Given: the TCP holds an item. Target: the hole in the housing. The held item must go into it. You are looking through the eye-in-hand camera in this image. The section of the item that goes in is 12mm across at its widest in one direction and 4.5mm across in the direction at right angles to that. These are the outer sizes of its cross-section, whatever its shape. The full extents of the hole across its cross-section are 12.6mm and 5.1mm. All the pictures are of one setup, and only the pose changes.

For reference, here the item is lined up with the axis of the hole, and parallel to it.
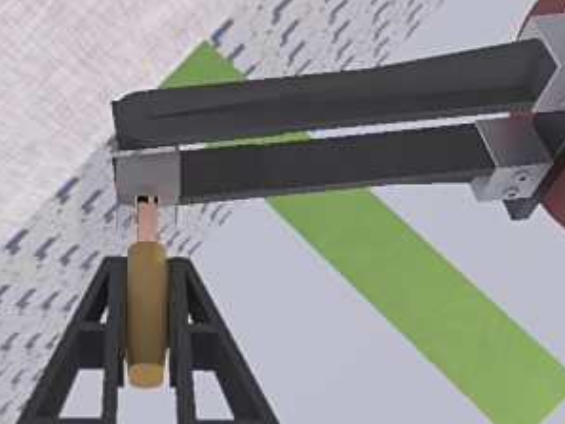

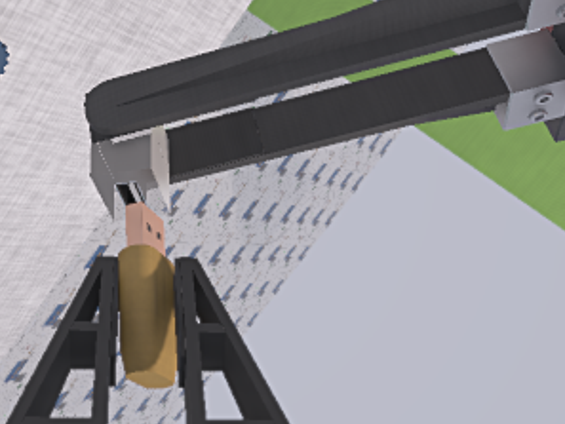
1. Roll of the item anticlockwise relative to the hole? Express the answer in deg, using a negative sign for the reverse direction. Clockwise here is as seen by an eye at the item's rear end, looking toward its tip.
15
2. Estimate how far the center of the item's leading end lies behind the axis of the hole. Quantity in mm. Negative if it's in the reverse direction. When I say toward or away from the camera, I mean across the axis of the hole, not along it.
-2
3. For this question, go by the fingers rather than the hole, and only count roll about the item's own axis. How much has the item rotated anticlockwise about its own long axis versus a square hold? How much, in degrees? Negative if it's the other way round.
29
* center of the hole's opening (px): [131, 196]
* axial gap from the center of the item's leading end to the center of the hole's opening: 6 mm
